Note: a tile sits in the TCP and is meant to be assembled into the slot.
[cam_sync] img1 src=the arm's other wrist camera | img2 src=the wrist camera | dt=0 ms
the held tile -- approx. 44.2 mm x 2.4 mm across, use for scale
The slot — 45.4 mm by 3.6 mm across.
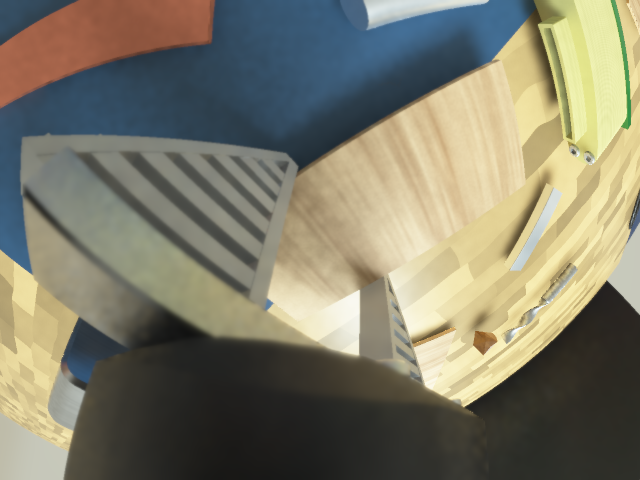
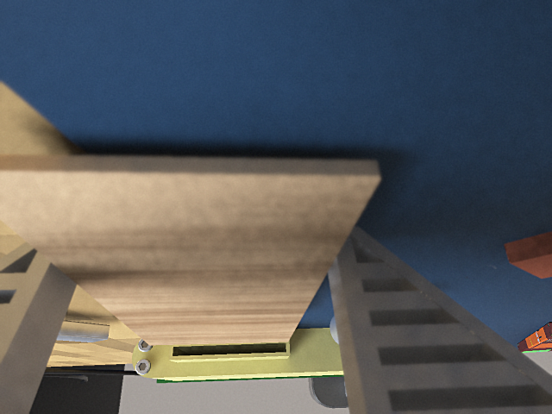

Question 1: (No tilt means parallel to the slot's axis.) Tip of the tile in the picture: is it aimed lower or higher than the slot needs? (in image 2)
lower
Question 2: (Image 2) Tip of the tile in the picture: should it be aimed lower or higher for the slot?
higher
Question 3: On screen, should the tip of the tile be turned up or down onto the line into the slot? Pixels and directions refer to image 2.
up
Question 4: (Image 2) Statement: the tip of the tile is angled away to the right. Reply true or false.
false
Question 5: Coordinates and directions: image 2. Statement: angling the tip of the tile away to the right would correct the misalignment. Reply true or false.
true
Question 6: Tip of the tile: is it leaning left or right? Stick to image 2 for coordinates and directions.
Left.
